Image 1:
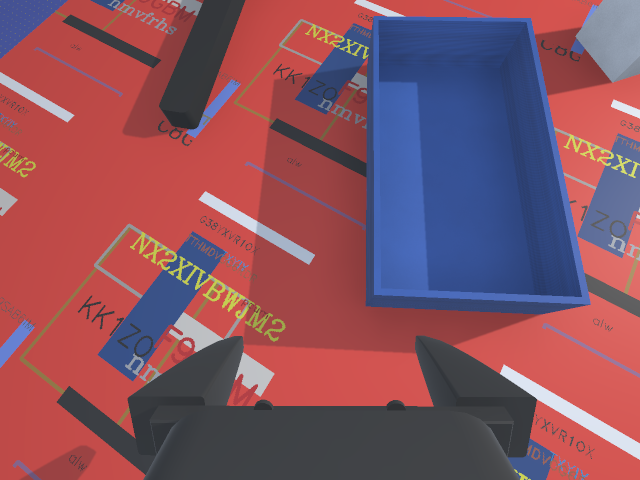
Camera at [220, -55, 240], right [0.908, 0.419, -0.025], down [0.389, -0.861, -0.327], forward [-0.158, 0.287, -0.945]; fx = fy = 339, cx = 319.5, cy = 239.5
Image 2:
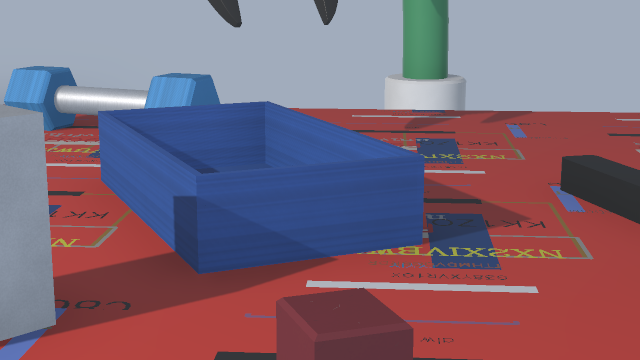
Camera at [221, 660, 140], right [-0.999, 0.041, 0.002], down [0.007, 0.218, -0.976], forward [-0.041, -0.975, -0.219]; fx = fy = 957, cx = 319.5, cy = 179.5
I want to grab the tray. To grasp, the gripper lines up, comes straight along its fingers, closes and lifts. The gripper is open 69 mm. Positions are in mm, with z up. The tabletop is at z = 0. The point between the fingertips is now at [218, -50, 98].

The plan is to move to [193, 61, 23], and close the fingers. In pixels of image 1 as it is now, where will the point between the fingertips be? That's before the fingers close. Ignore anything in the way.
[360, 185]

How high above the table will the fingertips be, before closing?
23 mm

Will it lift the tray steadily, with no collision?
Yes

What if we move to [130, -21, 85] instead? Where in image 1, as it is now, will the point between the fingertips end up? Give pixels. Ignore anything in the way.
[193, 213]

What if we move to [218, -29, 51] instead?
[344, 308]
